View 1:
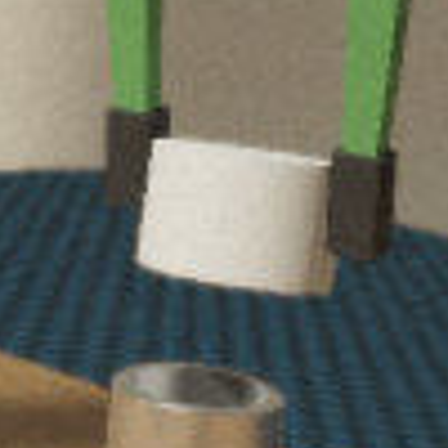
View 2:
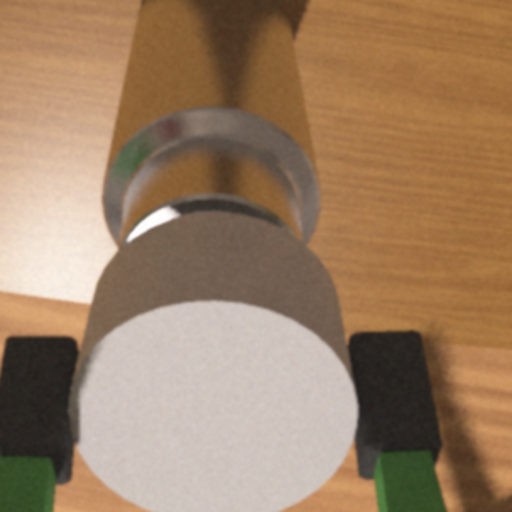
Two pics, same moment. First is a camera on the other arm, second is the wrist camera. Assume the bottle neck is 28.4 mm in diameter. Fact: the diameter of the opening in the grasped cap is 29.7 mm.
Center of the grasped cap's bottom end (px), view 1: (234, 275)
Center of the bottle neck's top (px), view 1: (199, 386)
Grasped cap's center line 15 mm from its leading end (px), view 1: (247, 184)
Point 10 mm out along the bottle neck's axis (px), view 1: (207, 327)
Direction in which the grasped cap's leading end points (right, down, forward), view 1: [-0.13, 0.97, 0.21]
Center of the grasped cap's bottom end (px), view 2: (215, 322)
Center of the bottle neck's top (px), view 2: (210, 277)
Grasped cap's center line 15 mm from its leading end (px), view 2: (213, 393)
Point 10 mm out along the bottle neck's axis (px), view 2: (210, 319)
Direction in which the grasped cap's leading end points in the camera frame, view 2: [0.02, -0.41, 0.91]
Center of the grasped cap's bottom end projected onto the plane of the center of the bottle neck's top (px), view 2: (215, 243)
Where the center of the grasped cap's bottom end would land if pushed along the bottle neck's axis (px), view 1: (221, 381)
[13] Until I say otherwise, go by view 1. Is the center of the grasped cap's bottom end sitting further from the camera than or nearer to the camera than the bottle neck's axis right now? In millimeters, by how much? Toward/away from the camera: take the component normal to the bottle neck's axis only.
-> 5 mm further
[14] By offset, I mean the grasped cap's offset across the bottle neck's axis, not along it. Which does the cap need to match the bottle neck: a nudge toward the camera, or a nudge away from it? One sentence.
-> It needs a nudge toward the camera.
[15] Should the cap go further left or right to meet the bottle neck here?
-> left
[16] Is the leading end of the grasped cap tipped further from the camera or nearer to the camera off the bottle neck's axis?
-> Nearer
